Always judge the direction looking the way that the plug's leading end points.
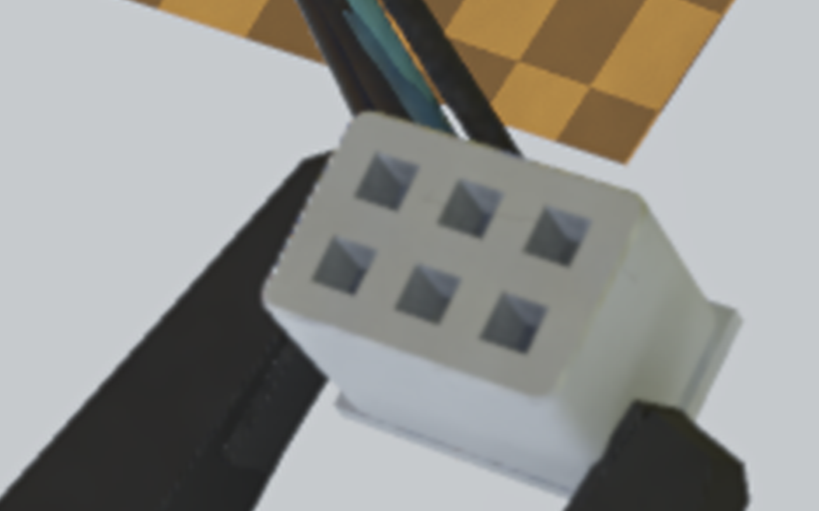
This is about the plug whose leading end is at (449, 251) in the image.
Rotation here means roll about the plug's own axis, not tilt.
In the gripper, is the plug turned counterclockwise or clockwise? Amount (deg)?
Clockwise, 19.5°

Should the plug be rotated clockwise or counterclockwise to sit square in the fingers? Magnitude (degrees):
Counterclockwise, 19.5°
